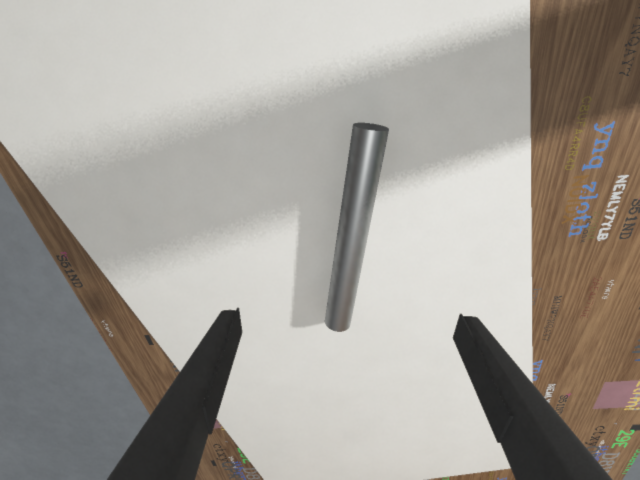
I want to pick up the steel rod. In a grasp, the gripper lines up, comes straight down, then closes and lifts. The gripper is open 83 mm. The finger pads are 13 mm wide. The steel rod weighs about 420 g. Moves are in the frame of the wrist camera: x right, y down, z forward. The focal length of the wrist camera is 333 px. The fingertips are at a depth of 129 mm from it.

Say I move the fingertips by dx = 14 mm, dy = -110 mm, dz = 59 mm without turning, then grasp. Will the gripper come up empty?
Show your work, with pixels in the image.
Open fingertips: (290, 100) and (438, 103)
Their height above the table: 10 mm
Way in: clear.
Between the pads: nothing. They close 6 mm to the side of it.
Answer: Yes.

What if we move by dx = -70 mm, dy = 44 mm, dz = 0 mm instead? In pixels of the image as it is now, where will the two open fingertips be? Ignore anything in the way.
(60, 433) and (273, 439)

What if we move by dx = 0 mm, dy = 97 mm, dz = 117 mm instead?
(278, 412) and (391, 416)

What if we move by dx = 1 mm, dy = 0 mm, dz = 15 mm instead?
(252, 311) and (444, 316)

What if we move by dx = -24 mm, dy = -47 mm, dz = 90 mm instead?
(237, 216) and (363, 219)
